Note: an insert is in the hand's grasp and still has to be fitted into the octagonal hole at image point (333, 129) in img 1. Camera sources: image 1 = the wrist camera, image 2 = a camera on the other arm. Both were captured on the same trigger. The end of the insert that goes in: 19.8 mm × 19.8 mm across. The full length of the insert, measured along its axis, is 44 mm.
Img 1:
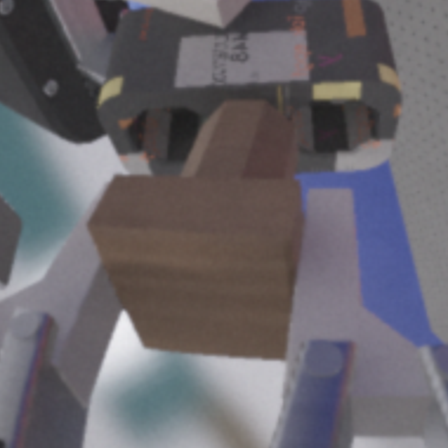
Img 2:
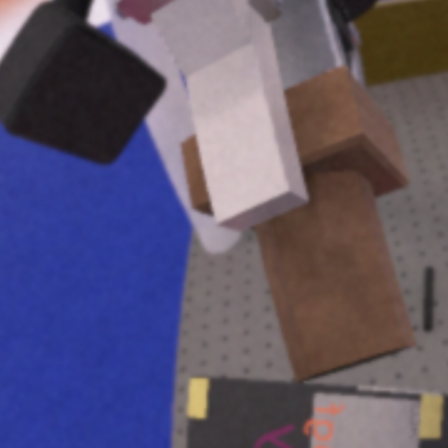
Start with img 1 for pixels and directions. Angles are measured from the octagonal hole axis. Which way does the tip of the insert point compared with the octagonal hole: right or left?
Right
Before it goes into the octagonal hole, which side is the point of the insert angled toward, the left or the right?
It's angled toward the right.
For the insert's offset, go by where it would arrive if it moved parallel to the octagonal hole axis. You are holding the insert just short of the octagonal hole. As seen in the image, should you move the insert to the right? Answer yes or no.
Yes
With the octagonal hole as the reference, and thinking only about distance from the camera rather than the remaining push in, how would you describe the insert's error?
Closer to the camera than the target
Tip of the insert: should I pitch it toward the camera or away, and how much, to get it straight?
Toward, 20°
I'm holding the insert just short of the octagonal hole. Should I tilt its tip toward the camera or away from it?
Toward the camera.
